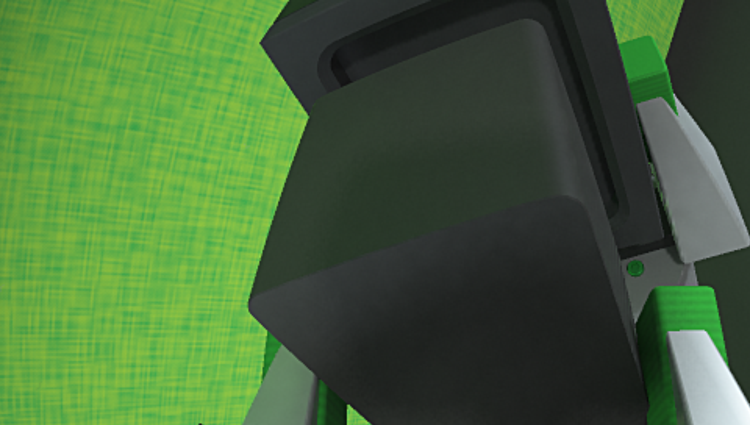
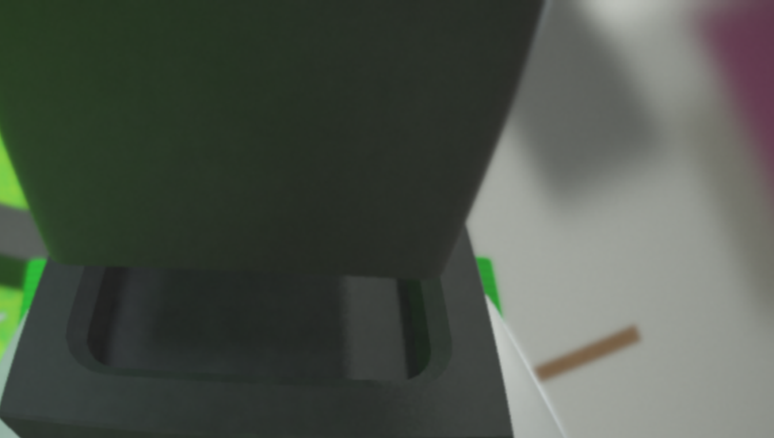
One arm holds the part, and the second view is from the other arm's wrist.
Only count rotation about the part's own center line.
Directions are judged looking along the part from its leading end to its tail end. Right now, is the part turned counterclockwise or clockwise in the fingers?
Clockwise
